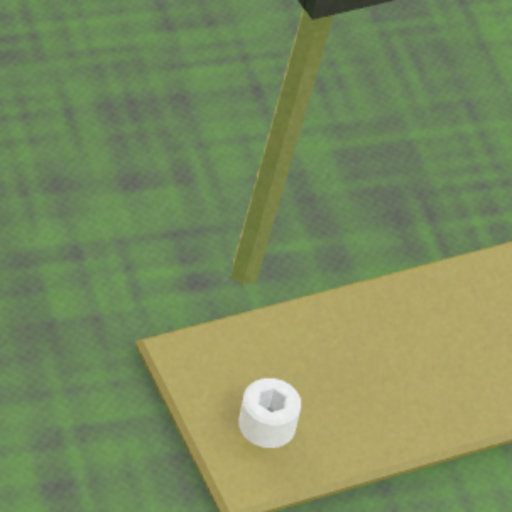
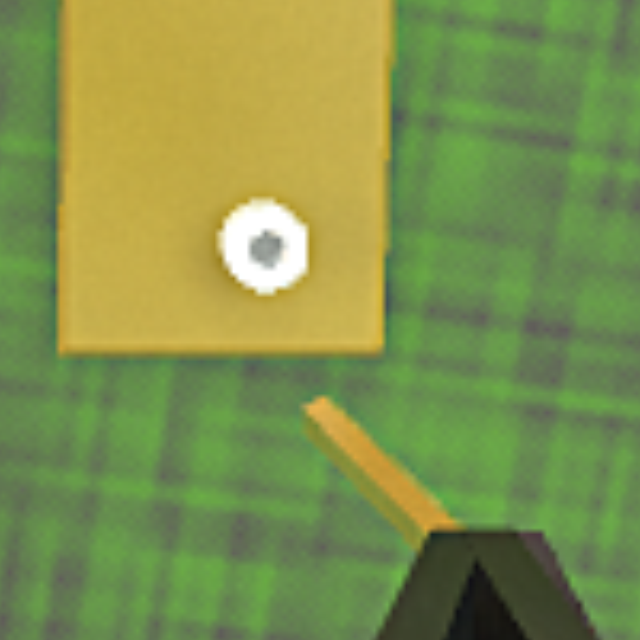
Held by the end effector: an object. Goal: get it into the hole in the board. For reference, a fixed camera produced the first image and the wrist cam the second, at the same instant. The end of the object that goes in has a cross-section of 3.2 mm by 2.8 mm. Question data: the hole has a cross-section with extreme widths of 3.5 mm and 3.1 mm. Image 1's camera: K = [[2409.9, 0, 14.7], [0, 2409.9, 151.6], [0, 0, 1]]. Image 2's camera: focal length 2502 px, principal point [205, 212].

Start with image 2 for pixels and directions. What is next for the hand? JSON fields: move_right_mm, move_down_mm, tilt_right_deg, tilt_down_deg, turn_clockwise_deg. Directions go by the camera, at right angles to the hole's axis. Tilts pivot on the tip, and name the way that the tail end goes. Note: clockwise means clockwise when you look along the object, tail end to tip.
{"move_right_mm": -0.6, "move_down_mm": -7.6, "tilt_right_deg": -5, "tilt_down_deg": 0, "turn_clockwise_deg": 0}
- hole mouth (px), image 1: [272, 399]
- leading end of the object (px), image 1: [244, 274]
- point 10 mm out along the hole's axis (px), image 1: [284, 346]
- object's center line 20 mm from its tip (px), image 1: [276, 160]
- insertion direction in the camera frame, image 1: [-0.05, 0.67, 0.74]
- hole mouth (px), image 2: [268, 250]
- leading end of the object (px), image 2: [321, 418]
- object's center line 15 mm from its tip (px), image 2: [372, 469]
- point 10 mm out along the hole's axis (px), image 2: [283, 272]
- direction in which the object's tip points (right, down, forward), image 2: [-0.18, -0.14, 0.97]
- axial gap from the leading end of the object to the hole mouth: 27 mm
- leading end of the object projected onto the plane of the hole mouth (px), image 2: [275, 342]
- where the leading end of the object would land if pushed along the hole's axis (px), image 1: [215, 421]
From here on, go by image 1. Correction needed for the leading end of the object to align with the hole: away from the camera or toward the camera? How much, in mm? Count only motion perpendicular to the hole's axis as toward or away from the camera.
5 mm away
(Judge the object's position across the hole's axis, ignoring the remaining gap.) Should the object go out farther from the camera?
Yes
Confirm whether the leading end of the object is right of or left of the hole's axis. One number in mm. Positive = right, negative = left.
-6
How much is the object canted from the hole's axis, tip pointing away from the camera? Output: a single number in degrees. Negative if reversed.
+4
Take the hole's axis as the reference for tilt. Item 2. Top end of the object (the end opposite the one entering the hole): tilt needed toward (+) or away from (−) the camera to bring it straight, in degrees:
-4°
